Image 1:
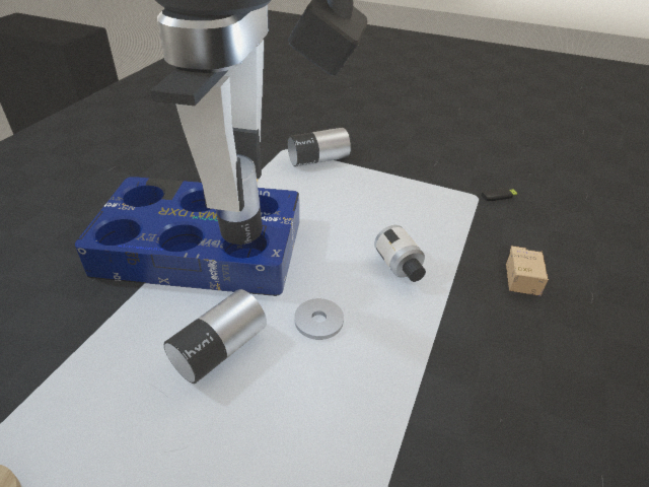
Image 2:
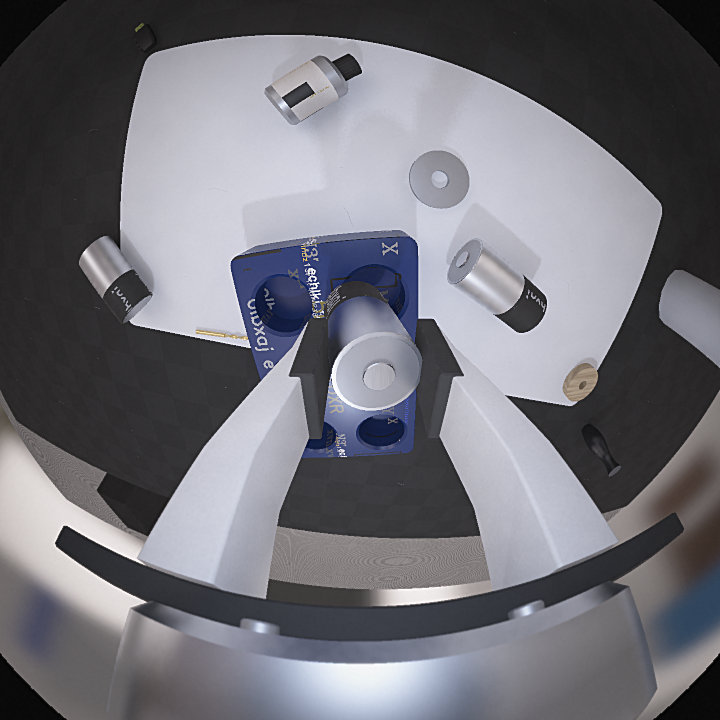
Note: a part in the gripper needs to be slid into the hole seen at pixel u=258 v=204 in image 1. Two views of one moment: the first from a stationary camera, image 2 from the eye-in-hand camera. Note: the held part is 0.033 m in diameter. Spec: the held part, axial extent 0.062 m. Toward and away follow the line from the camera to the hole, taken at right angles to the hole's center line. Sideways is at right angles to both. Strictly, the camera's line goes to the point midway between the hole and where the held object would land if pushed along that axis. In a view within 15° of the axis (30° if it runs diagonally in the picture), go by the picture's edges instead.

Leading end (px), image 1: (241, 229)
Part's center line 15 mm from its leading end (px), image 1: (239, 215)
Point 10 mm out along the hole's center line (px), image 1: (257, 194)
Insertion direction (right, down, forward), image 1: [-0.03, 0.77, 0.64]
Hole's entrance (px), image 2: (282, 306)
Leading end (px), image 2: (355, 310)
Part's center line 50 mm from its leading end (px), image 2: (372, 359)
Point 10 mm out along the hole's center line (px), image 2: (277, 313)
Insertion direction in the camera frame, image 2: [0.00, -0.53, 0.85]
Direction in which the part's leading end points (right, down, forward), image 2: [-0.15, -0.51, 0.84]
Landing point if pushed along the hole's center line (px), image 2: (355, 308)
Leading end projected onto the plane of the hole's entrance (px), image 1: (241, 232)
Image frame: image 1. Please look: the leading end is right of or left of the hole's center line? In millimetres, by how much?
Left, 15.3 mm
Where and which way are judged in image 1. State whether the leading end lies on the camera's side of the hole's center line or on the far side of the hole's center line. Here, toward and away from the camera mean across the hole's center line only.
Camera's side
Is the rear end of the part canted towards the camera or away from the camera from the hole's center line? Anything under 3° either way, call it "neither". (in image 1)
Towards
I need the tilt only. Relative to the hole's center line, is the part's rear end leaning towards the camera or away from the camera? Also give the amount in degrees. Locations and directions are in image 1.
Towards, 8.2°
